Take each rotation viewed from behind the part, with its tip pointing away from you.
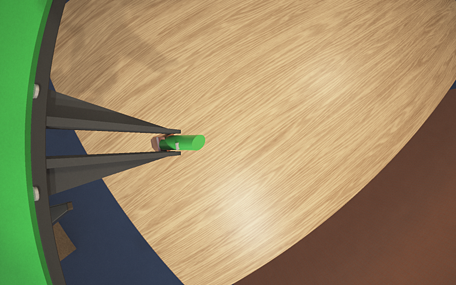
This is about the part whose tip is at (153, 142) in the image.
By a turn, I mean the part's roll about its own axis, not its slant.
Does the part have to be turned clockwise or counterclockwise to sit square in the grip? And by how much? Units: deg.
Clockwise, 15°
